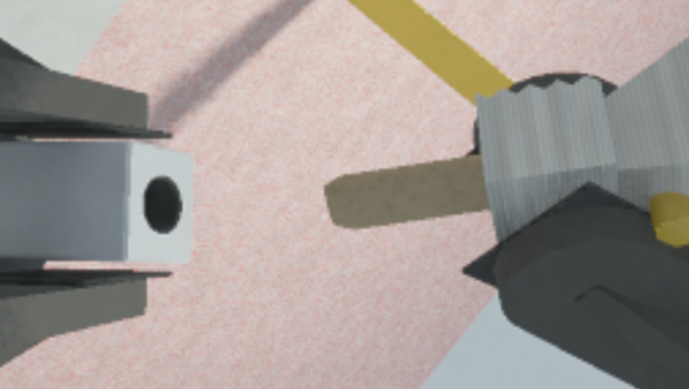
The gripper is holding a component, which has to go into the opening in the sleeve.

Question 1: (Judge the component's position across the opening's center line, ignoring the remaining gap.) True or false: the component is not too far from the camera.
True
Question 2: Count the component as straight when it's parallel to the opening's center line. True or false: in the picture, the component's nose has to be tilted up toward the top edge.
True
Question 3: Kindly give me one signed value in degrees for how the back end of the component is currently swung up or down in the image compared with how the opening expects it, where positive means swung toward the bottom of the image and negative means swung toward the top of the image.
-9°
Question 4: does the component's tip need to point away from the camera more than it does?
yes
